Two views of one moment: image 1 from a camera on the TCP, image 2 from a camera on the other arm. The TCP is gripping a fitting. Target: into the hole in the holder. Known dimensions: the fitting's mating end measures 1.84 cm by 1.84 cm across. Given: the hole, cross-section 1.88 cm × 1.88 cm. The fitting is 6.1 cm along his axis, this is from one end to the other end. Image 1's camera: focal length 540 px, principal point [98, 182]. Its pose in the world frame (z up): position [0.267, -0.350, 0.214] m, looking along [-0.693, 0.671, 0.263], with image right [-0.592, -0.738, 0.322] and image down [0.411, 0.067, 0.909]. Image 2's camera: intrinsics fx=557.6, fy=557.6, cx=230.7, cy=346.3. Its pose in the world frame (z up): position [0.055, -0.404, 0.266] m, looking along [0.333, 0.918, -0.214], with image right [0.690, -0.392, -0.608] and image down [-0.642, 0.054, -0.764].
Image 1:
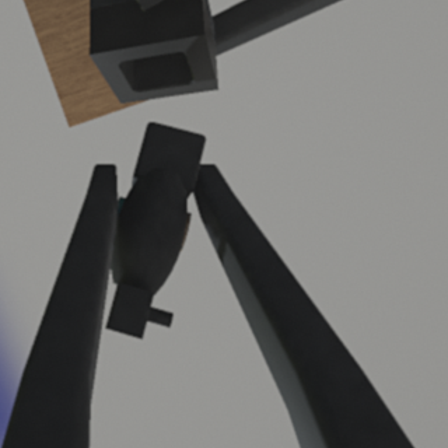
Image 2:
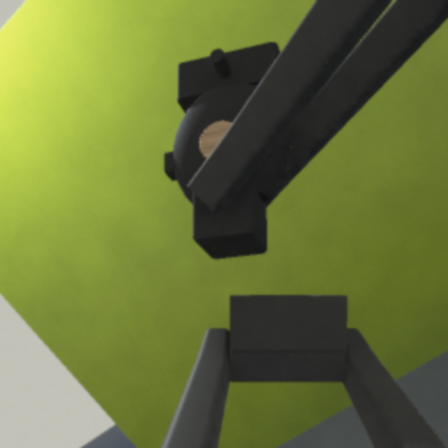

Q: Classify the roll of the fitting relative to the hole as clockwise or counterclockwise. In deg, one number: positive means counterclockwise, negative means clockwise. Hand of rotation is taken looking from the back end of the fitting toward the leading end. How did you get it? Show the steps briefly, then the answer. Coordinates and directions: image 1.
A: Across its leading end, its midline runs from [147, 129] to [201, 143]
Matched to the hole, that would run from [148, 132] to [201, 141]
So it's rolled about 18° clockwise
So: -18

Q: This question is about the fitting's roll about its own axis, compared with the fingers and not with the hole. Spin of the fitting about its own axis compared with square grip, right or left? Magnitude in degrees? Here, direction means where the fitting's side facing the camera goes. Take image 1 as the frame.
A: Left, 1°

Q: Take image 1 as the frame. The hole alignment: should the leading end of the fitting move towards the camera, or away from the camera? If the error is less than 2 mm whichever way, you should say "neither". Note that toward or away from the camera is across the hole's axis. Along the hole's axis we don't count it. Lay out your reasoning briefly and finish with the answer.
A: Image 1: leading end at [174, 136], hole at [157, 73]
Image 2: leading end at [231, 246], hole at [283, 295]
Let g be the gap along the axis, d the offset away from image 1's camera, and s the offset to the right in image 1
s ≈ 4.2 mm
In image 1 it looks 19.8 mm out along the axis: 0.87 g + 0.49 d - 0.01 s = 19.8
In image 2 it looks -15.5 mm across the axis (right is positive): -1.0 d - 0.09 s = -15.5
Solving: g = 14.3 mm, d = 15.1 mm
So: Towards

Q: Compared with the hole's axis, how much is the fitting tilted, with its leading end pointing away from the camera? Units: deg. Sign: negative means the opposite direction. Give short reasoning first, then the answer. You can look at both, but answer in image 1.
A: If it were straight, the fitting would be seen about 67° from end-on
It's seen about 71° from end-on
Its back end leans 71 - 67 = 4° away from the camera, so its leading end points towards the camera
So: -4

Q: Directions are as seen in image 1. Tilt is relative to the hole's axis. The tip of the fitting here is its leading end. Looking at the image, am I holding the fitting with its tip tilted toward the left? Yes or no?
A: No

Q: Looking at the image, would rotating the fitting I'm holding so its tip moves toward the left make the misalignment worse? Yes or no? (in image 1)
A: No
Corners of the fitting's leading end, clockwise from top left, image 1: [149, 120], [206, 135], [197, 151], [145, 138]
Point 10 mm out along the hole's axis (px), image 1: [159, 103]
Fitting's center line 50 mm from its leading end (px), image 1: [133, 292]
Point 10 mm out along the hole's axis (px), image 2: [283, 261]
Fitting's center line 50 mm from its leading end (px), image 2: [230, 95]
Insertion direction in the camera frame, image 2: [0.00, 1.00, 0.10]
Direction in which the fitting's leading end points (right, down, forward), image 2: [0.01, 0.98, -0.19]
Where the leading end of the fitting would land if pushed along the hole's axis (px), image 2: [231, 295]
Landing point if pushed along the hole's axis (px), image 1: [172, 95]
